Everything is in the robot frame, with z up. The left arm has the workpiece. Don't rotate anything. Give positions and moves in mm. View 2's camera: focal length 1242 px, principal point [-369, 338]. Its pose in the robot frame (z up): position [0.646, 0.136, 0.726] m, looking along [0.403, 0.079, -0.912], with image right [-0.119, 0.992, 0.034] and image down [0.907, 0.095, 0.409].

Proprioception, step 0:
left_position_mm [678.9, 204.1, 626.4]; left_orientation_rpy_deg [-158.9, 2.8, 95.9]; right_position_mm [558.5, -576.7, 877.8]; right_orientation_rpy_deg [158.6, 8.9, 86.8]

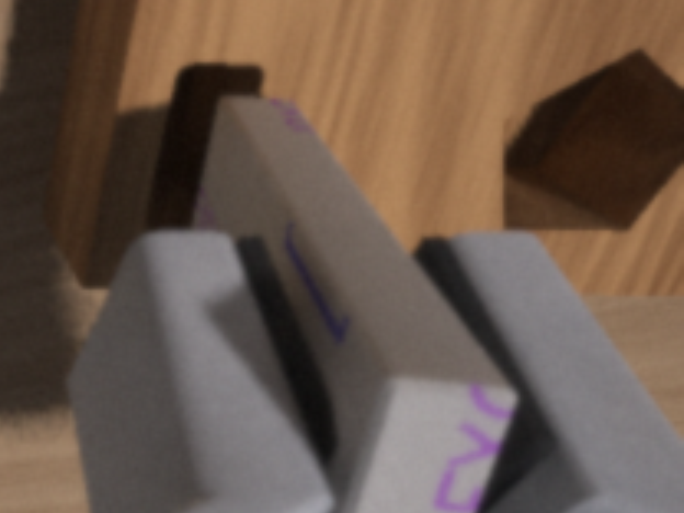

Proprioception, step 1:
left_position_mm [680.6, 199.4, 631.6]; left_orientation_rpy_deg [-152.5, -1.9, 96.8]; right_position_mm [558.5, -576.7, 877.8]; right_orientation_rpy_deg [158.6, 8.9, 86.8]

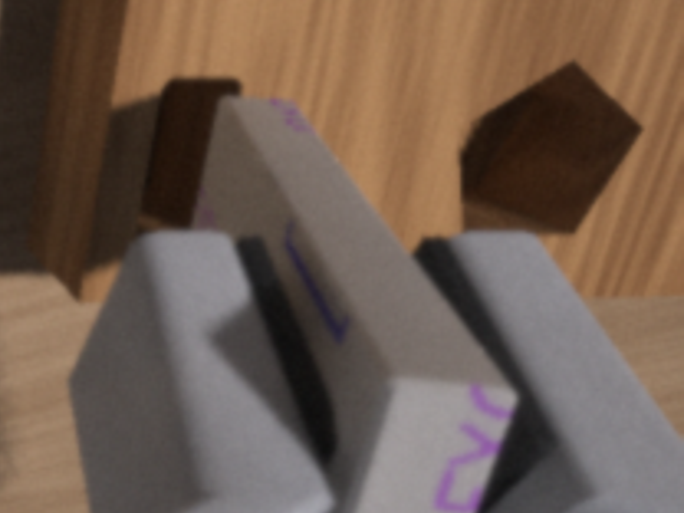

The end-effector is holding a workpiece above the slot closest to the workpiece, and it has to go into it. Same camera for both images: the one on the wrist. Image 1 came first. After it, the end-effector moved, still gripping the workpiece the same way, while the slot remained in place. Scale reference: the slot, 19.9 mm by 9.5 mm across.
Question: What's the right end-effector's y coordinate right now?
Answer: -576.7
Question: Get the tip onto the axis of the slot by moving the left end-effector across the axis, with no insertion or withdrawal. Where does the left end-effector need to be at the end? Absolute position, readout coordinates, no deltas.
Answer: [681.7, 198.0, 631.6]
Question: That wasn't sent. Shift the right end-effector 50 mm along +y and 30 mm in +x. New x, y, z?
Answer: [588.5, -526.7, 877.8]
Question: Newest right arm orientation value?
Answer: [158.6, 8.9, 86.8]
